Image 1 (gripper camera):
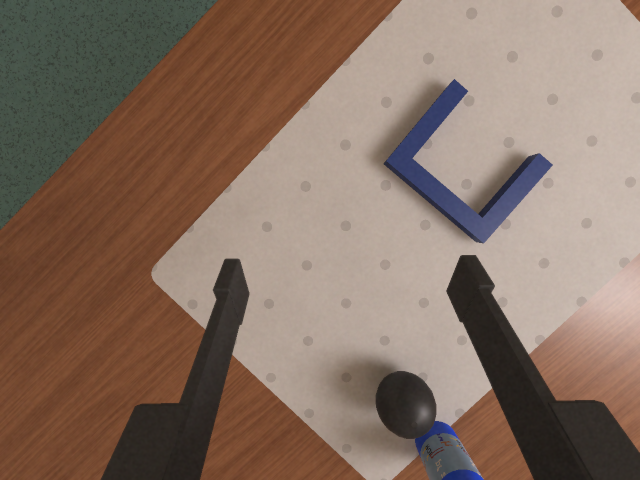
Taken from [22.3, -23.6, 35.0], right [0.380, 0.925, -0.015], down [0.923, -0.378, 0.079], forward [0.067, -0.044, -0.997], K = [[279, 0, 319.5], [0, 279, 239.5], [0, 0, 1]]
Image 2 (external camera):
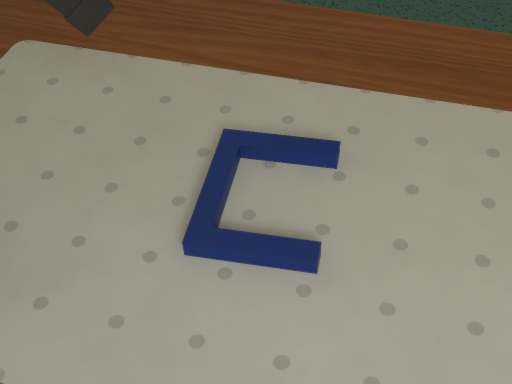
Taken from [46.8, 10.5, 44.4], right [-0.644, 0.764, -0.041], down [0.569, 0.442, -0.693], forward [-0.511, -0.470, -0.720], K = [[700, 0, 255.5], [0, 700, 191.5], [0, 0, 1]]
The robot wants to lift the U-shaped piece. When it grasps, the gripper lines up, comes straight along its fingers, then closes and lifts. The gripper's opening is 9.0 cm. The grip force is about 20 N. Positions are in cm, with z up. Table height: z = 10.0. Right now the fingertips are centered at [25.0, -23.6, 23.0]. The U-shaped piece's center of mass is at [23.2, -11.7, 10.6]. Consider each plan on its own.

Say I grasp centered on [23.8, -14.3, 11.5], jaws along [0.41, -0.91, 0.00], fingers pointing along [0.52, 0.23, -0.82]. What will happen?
It's held firmly, and lifts cleanly.

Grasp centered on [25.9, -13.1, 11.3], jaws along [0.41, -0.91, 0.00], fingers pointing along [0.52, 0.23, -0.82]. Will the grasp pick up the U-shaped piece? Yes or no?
Yes

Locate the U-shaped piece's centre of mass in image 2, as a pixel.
[250, 193]

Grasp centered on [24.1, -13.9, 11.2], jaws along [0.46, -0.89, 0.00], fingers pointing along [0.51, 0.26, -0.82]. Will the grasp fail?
No

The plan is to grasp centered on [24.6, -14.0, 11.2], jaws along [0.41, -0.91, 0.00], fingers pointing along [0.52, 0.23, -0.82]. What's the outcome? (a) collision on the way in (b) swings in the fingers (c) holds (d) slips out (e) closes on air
c

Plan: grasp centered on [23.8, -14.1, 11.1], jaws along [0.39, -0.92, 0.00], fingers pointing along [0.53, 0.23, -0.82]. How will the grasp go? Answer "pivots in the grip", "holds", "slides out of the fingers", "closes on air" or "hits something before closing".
holds

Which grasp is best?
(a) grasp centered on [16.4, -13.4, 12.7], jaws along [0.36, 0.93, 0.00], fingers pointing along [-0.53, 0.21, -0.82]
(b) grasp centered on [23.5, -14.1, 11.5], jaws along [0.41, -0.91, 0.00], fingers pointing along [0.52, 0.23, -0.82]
(b)
